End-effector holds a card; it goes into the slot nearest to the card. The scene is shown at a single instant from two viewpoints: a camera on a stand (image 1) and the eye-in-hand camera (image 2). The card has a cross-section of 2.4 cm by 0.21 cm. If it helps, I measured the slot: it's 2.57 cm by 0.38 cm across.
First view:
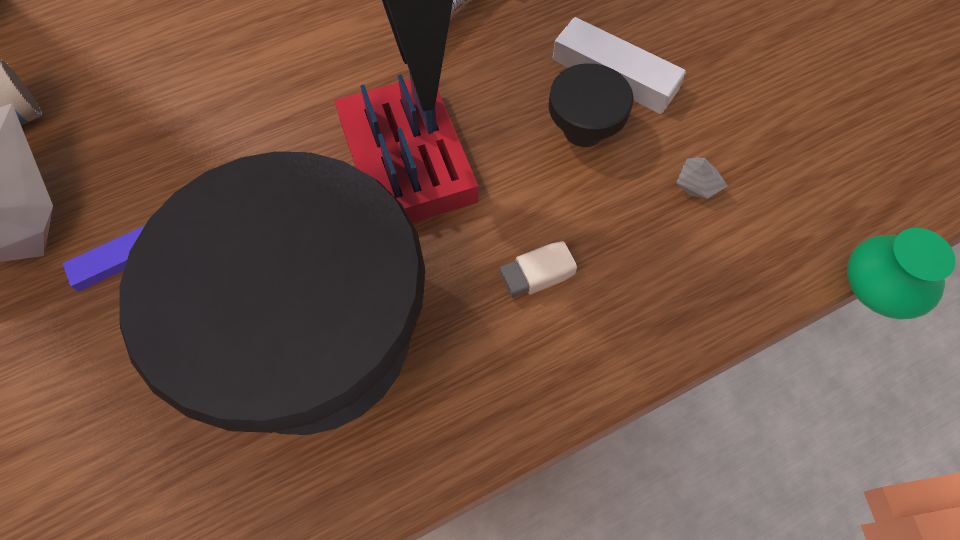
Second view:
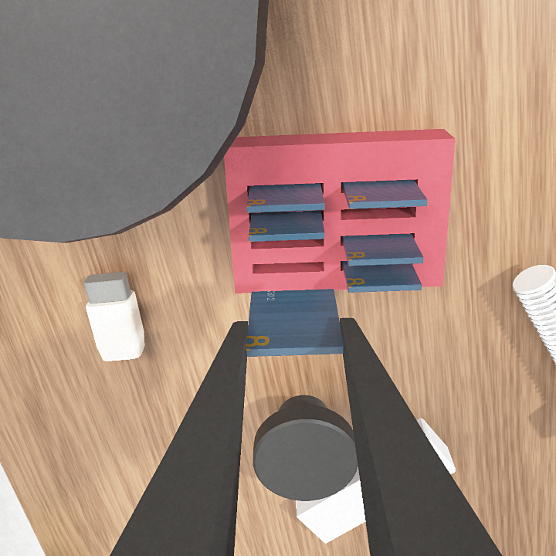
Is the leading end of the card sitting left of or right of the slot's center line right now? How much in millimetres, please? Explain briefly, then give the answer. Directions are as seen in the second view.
Leading end at (292, 293), slot at (287, 242)
Gap along the axis ≈ 38.8 mm
Pushed straight in, it lands at (290, 243)
Its miss has a component of 3.7 px right
Scale that way ≈ 2.85 px/mm
Offset = 3.7 / 2.85 = 1.3 mm
Answer: 1.3 mm right
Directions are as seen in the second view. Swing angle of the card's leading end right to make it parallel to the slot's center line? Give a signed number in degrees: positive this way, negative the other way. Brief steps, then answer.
Leading end at (292, 293)
30 mm back along its center line: (294, 347)
If it were straight, that would be at (294, 347)
The difference has a component of 0.0 px left
At about 4.04 px/mm, that's 0.0 / 4.04 = 0.0 mm
Its back end leans asin(0.0 / 30) = 0° that way
Answer: 0
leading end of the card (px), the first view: (422, 113)
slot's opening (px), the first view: (428, 165)
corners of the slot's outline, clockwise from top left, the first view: (417, 146), (424, 144), (440, 184), (433, 187)
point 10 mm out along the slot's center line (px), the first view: (427, 153)
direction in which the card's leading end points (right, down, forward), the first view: [0.00, 0.43, 0.90]
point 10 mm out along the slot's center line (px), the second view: (287, 254)
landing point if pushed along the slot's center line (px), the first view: (428, 163)
